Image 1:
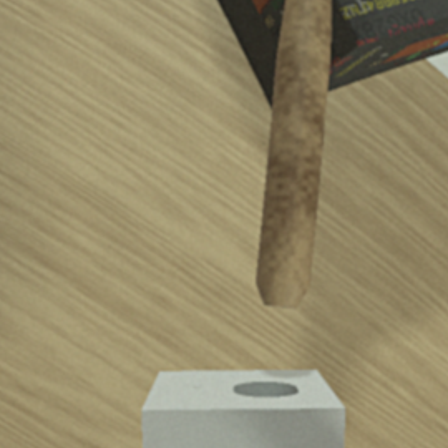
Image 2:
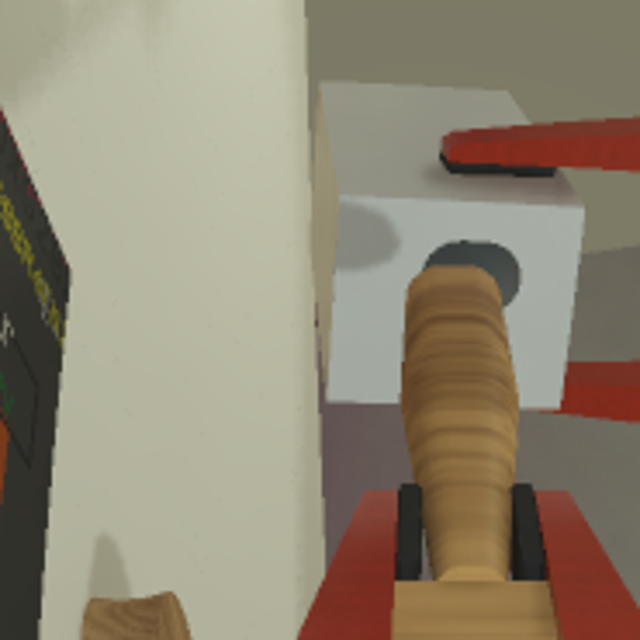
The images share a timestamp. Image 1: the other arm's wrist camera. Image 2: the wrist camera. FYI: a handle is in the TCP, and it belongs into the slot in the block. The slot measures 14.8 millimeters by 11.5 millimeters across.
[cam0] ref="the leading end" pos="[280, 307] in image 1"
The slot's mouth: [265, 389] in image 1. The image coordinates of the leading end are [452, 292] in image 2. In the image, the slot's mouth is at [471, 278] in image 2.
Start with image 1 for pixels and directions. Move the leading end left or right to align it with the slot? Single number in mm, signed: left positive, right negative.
+2.6
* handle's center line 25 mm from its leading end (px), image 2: [455, 342]
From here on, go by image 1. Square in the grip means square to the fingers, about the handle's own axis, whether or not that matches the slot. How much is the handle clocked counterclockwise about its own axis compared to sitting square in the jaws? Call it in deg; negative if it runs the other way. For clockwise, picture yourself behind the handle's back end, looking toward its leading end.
0
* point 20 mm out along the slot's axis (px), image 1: [265, 276]
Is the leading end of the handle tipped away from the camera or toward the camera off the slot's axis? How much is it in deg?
toward, 7°
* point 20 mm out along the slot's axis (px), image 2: [490, 329]
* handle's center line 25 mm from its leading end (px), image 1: [293, 172]
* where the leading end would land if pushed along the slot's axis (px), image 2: [441, 258]
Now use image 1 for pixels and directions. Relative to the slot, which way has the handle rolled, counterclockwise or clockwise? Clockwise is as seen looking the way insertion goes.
counterclockwise
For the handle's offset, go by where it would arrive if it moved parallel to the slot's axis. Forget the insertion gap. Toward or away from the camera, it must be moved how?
Toward the camera
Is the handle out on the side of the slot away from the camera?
Yes
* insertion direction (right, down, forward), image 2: [-0.10, -0.47, 0.88]
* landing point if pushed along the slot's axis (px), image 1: [279, 384]
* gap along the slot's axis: 14.2 mm
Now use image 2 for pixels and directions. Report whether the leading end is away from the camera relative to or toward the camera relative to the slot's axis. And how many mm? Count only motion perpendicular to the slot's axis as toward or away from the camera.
toward, 4.5 mm
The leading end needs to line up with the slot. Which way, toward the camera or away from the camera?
away
